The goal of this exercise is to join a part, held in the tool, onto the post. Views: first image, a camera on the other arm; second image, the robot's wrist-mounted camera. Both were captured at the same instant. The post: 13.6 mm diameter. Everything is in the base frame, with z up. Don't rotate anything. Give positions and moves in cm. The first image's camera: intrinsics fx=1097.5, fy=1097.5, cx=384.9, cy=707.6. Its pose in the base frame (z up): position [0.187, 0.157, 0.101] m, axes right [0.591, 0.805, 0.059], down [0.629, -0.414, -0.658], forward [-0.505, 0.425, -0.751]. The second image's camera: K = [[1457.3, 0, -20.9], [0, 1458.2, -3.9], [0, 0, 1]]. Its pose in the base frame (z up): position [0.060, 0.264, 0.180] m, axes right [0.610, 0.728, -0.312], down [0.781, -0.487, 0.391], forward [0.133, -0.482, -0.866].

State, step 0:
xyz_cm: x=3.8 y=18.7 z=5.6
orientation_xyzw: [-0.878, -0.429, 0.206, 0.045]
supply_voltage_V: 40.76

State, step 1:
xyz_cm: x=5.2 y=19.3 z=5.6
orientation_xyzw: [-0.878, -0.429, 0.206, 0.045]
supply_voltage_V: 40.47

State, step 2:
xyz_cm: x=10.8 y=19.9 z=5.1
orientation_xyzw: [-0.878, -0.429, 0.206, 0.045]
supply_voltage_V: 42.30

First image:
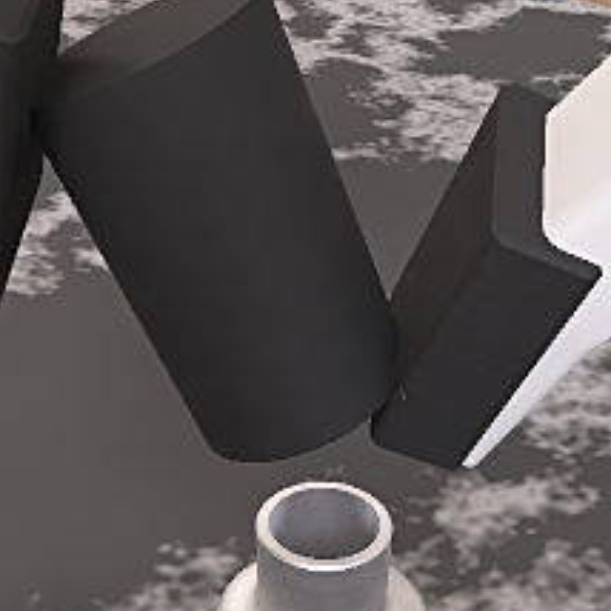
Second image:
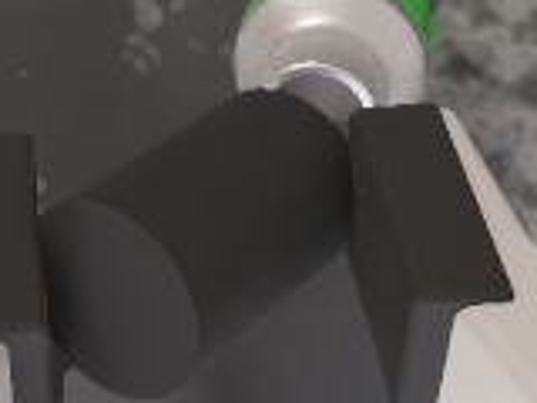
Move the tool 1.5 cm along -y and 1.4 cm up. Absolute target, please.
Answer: x=10.8 y=18.4 z=6.5
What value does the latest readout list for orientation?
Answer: [-0.878, -0.429, 0.206, 0.045]
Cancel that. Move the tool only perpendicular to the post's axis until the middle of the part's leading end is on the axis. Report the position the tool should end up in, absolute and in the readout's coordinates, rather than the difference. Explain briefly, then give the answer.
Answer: Now at x=10.8 y=19.9 z=5.1
Move by x=0.1 y=0.1 z=0.0
x: 10.8 + 0.1 = 10.9
y: 19.9 + 0.1 = 20.0
z: 5.1 + 0.0 = 5.1
Final answer: x=10.9 y=20.0 z=5.1
